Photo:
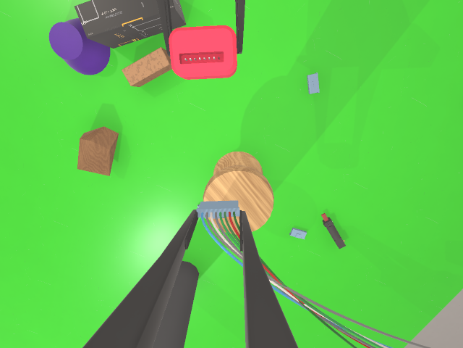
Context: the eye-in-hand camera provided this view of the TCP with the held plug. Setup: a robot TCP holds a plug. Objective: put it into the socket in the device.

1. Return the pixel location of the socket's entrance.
(201, 57)

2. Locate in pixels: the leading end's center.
(219, 204)

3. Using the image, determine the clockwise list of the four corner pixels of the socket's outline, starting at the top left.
(178, 53), (223, 51), (224, 62), (179, 64)

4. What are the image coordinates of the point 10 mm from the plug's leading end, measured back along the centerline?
(218, 210)

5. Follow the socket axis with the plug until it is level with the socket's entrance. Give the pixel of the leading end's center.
(219, 203)

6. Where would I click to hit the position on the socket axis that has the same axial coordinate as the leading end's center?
(201, 57)

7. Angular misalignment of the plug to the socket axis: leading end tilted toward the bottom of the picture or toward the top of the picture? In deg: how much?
0.0°

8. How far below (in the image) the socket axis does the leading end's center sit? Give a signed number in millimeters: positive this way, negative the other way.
97

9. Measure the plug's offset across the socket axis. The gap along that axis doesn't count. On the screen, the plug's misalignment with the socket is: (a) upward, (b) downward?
(b) downward

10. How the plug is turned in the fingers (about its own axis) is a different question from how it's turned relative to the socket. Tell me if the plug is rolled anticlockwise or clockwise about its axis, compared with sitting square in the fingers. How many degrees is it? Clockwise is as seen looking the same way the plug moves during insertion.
Anticlockwise, 3.3°

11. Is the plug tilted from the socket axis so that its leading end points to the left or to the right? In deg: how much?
Left, 0.6°

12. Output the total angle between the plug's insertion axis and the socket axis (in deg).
0.6°
